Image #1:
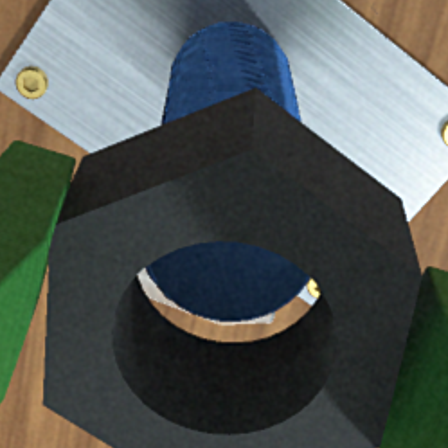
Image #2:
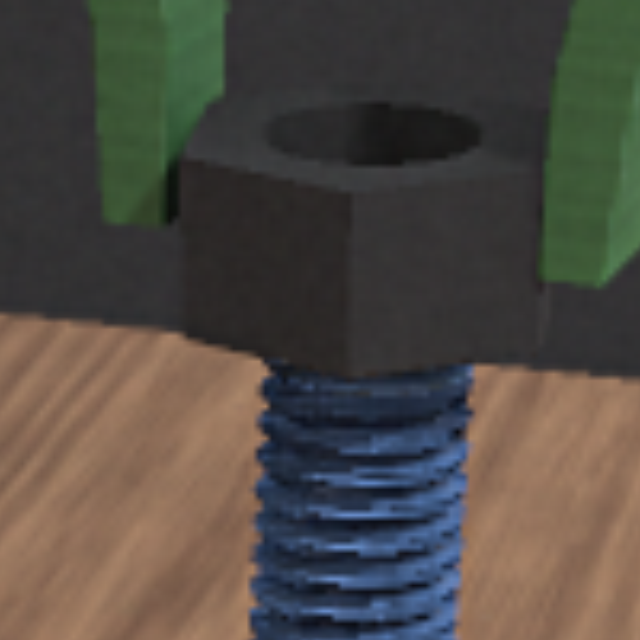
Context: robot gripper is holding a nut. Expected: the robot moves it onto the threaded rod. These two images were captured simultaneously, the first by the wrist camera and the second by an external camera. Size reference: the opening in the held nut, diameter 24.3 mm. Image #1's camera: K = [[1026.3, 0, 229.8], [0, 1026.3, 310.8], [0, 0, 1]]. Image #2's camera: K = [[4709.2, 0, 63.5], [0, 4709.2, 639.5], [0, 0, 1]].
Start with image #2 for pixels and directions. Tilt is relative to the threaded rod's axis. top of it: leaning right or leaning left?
left
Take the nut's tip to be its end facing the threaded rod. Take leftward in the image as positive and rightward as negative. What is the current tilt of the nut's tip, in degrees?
-2°
